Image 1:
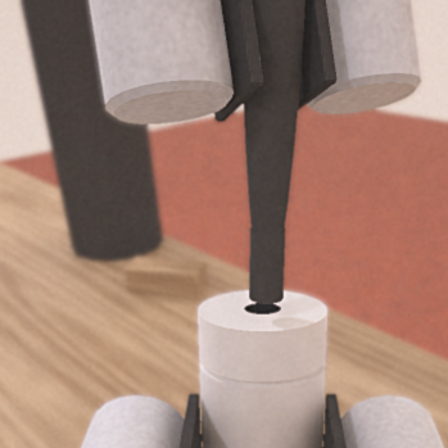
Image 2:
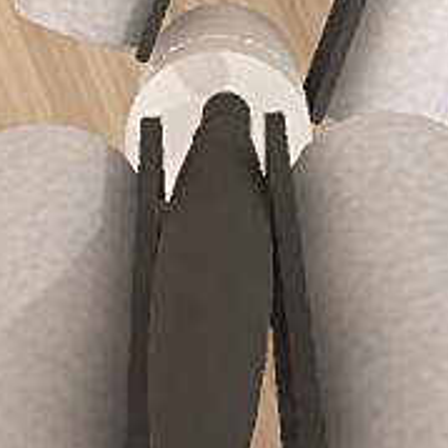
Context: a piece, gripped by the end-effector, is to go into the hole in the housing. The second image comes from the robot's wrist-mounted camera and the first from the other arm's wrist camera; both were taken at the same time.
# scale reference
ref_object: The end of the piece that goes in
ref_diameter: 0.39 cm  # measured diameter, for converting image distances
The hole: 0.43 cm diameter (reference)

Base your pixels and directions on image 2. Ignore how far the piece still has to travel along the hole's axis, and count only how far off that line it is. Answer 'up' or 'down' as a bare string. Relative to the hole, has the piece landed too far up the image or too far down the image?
up
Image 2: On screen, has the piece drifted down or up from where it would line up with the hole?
Up
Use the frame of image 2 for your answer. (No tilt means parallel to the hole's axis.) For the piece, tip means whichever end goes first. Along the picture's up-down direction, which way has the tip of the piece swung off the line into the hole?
Downward
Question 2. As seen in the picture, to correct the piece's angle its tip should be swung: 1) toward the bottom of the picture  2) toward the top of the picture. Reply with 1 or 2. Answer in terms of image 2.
2
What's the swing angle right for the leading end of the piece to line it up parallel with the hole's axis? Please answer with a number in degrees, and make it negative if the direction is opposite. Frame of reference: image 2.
-0.5
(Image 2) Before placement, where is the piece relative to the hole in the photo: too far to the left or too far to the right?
It's too far to the right.
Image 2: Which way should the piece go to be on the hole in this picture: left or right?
left
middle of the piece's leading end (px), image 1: [266, 298]
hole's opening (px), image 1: [262, 308]
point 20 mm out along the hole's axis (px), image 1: [262, 129]
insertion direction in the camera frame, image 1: [0.00, 0.94, 0.33]
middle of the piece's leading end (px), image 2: [226, 115]
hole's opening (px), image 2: [218, 142]
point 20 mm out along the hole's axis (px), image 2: [214, 226]
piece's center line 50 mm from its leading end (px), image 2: [205, 380]
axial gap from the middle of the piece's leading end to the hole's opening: 2.2 mm
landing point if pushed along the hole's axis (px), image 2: [226, 108]
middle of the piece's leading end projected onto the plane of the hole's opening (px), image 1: [266, 316]
